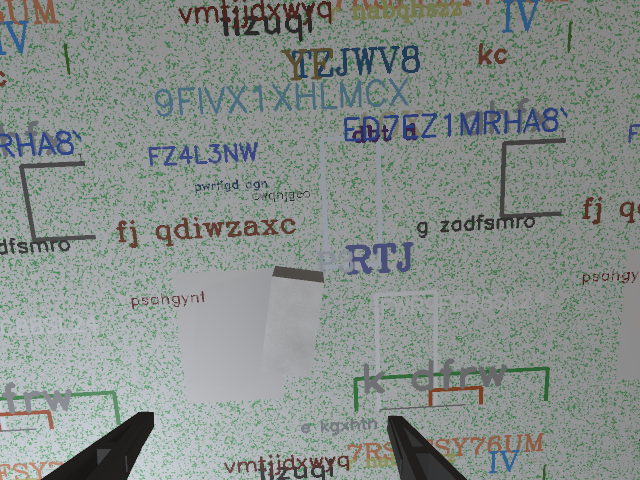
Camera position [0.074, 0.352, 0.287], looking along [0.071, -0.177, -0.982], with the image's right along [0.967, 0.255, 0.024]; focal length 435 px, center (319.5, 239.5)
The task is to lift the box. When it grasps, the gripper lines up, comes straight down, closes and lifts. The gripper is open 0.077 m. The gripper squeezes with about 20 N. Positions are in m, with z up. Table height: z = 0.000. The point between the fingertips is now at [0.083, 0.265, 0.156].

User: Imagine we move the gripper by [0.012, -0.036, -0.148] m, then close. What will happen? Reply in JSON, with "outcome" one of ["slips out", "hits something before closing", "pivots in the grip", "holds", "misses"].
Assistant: {"outcome": "holds"}
